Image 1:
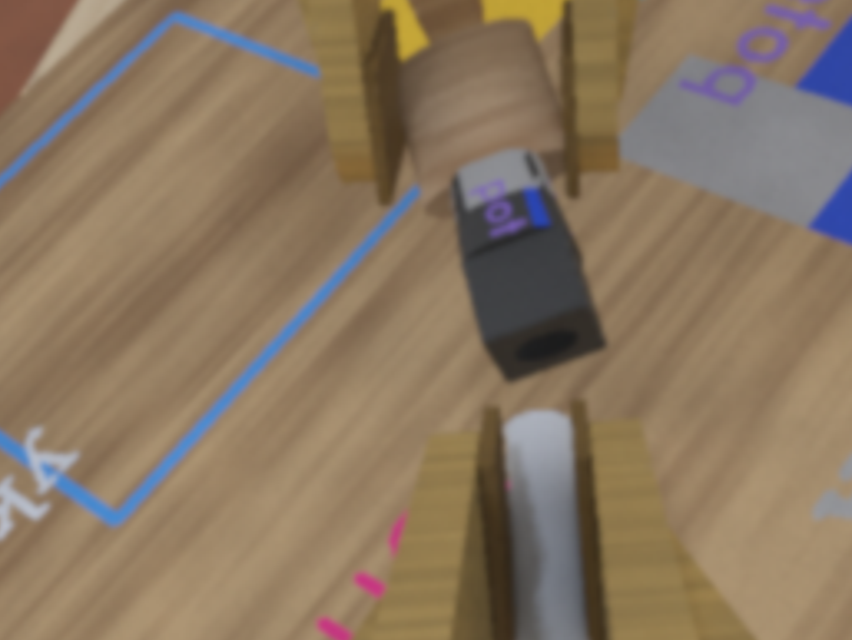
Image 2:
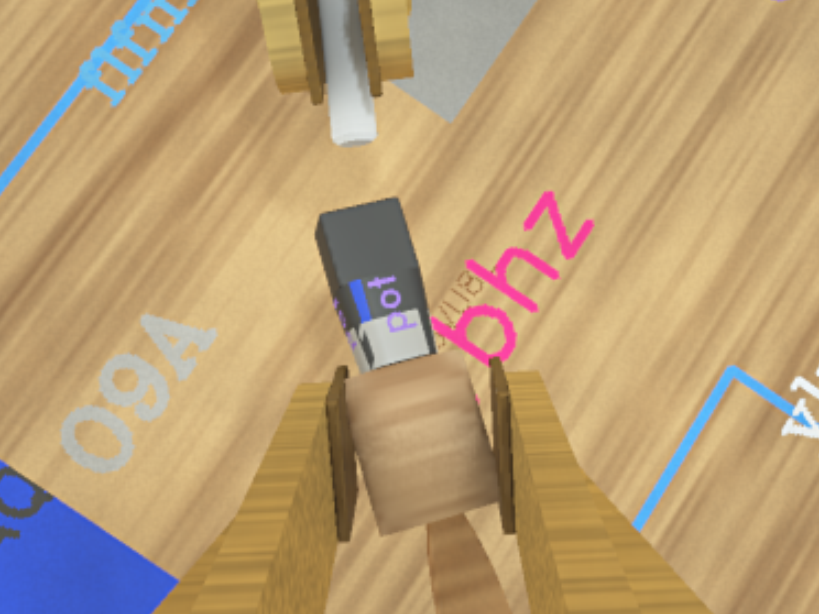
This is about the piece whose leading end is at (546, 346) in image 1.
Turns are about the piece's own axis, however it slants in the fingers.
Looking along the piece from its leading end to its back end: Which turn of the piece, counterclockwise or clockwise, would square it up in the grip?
Clockwise
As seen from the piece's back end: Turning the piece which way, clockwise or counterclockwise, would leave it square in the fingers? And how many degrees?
Counterclockwise, 12.9°
